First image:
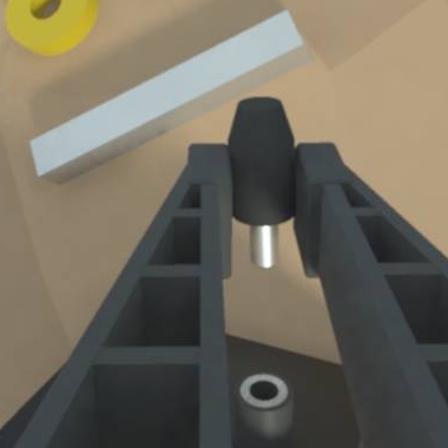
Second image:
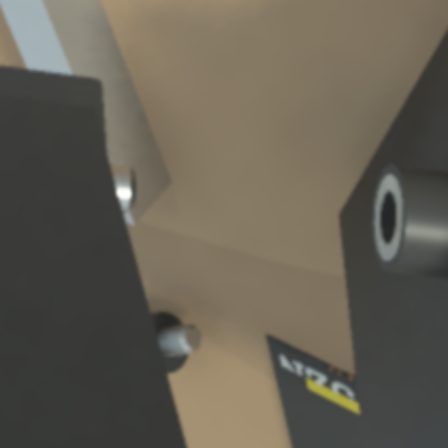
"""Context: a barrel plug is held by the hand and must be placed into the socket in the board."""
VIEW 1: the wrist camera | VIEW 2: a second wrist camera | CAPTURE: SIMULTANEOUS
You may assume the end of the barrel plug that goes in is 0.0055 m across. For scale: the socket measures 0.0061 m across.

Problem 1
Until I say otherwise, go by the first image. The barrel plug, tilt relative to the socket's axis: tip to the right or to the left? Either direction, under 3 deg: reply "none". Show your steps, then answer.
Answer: Tip at (265, 263)
30 mm back along its center line: (260, 115)
If it were straight, that would be at (266, 114)
The difference has a component of 5.9 px to the left
At about 5.58 px/mm, that's 5.9 / 5.58 = 1.1 mm
Its back end leans asin(1.1 / 30) = 2° that way, so its tip points to the right
So: none

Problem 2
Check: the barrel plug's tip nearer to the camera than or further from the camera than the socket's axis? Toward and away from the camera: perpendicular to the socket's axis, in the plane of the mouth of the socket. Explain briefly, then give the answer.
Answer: The first image: tip at (265, 263), socket at (263, 390)
The second image: tip at (134, 189), socket at (388, 217)
Let g be the gap along the axis, d the offset away from the first image's camera, and s the offset to the right in the first image
s ≈ 0.1 mm
In the first image it looks 22.4 mm out along the axis: 0.77 g + 0.64 d = 22.4
In the second image it looks 0.4 mm across the axis (down is positive): -0.64 d - 0.77 s = 0.4
Solving: g = 29.7 mm, d = -0.7 mm
So: Nearer

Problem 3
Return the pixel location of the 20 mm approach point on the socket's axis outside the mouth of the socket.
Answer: (264, 305)

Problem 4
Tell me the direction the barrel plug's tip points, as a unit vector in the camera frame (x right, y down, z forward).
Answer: [0.05, 0.96, 0.28]

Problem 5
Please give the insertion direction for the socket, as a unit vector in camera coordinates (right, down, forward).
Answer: [0.02, 0.96, 0.28]

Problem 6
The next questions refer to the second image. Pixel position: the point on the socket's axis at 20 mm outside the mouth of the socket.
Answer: (217, 196)

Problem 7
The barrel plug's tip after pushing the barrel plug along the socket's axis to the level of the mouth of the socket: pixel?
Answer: (390, 221)

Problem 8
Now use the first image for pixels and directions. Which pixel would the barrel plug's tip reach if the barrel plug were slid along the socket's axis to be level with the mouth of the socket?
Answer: (264, 393)

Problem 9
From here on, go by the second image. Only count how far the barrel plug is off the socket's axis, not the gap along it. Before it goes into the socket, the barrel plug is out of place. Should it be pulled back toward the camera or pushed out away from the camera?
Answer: Pushed out
